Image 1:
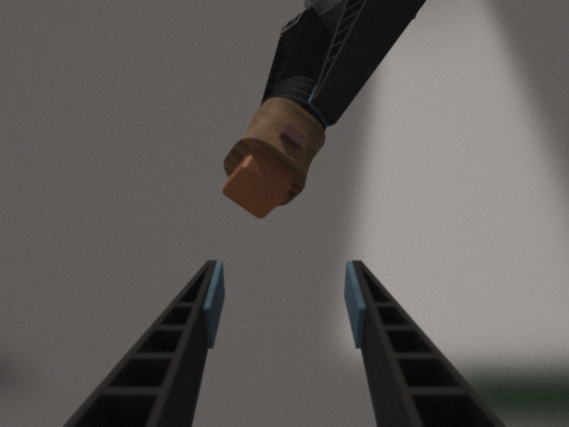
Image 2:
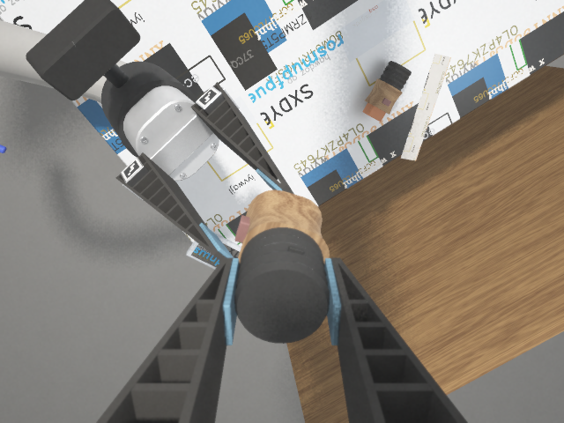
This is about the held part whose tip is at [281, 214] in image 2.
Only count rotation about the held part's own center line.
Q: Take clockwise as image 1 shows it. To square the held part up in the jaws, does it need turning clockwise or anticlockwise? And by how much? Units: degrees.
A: clockwise, 17°
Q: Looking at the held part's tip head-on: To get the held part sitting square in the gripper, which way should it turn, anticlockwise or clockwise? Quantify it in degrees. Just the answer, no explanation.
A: clockwise, 17°
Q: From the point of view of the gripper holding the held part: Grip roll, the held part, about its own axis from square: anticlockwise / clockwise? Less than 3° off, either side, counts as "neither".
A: clockwise
